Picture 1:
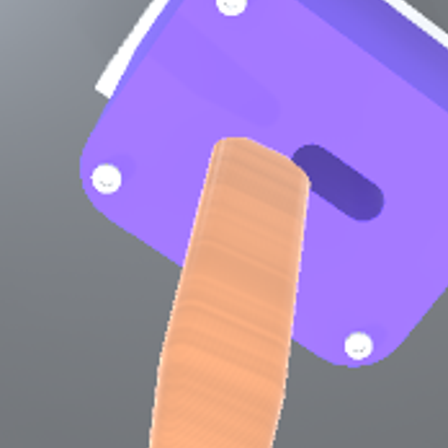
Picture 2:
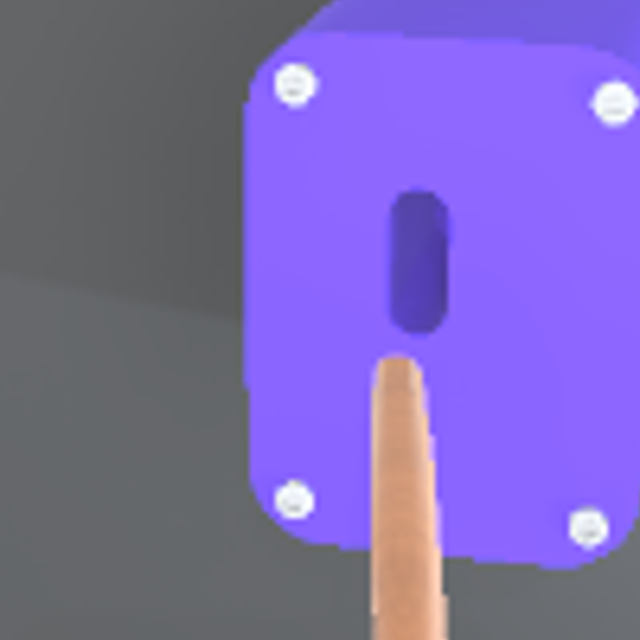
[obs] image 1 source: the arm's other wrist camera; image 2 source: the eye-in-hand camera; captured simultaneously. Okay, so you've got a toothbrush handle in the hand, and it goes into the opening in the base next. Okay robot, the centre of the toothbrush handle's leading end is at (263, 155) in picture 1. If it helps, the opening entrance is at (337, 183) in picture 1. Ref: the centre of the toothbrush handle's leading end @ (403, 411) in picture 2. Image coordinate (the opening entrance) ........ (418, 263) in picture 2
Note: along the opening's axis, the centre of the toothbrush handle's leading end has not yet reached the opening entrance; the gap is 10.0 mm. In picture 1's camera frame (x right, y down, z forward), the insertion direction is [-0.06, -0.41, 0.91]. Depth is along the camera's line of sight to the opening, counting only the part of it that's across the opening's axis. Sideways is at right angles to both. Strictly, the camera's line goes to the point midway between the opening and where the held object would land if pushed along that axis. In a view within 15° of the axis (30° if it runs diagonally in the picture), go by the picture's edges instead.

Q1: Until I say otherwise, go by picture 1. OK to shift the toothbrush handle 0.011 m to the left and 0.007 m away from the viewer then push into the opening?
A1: No. That move goes the wrong way. Swing the toothbrush handle's rear end 3° to the right and 10° toward the viewer, pivoting on its leading end. Roll it 9° clockwise, as seen from its rear end. Shift the toothbrush handle 0.011 m to the right and 0.007 m away from the viewer. Then guide it straight in.
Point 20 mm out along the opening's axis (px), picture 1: (339, 228)
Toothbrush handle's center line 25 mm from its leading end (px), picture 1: (247, 245)
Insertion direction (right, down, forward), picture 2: [0.18, -0.37, 0.91]
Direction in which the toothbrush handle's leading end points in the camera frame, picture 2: [0.00, -0.33, 0.94]
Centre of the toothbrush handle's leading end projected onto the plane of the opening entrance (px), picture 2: (418, 378)
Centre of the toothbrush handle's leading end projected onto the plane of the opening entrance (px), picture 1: (266, 136)

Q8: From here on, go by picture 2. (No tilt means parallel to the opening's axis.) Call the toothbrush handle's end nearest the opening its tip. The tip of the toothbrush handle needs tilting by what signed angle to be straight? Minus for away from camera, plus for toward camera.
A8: +7°

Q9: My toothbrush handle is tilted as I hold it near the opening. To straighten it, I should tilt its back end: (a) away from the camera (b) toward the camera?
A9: a

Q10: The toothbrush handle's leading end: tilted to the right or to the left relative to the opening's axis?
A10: Left

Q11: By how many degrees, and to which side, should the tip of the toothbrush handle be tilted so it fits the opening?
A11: 8° to the right
